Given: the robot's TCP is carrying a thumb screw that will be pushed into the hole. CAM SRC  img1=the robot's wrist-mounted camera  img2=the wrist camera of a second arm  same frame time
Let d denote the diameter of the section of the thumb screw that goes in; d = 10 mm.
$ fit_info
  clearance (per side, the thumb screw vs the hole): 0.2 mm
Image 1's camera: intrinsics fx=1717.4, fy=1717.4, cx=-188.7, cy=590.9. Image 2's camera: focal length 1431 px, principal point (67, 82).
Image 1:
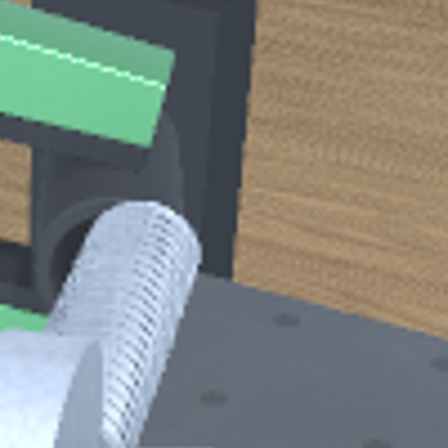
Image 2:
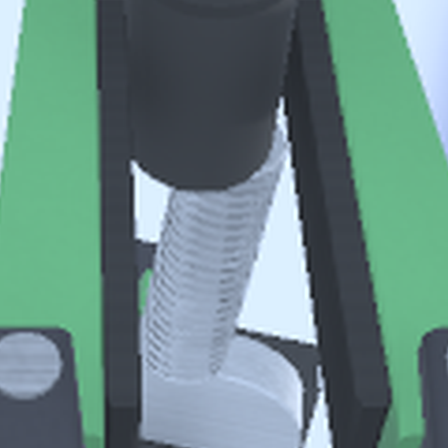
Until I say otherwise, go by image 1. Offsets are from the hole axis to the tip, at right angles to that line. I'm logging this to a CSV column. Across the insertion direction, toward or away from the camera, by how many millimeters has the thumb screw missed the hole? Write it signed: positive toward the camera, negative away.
3
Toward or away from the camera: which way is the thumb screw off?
Toward the camera
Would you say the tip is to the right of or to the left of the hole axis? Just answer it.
Right
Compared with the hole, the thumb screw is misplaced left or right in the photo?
Right
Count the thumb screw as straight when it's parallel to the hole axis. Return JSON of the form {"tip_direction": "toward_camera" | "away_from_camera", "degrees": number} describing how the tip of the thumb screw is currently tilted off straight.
{"tip_direction": "toward_camera", "degrees": 4}
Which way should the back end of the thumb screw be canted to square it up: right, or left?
It should be canted right.
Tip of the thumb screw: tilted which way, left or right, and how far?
11° to the right
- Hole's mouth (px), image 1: (109, 270)
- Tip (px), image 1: (142, 251)
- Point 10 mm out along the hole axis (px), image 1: (108, 319)
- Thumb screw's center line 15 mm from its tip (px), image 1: (106, 340)
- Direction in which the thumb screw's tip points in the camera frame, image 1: [0.33, -0.61, 0.72]
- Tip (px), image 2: (236, 135)
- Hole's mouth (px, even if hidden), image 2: (198, 132)
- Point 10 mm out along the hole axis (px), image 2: (192, 192)
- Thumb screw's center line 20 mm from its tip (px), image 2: (201, 273)
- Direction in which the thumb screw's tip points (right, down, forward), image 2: [0.10, -0.73, -0.68]
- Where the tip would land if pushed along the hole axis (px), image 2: (239, 113)
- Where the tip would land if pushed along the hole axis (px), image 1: (142, 234)
